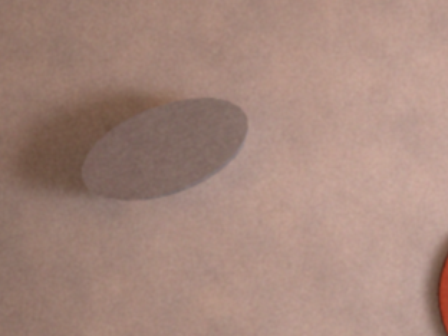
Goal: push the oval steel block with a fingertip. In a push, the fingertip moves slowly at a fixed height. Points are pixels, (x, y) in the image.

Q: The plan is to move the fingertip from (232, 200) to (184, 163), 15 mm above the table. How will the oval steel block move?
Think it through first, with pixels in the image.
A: In the image, it goes mostly left.
The center of mass is at (168, 150).
The push's line passes through the center of mass.
Pushing left, through the center of mass, slides it with almost no turn.
Answer: It slides along with almost no turn.
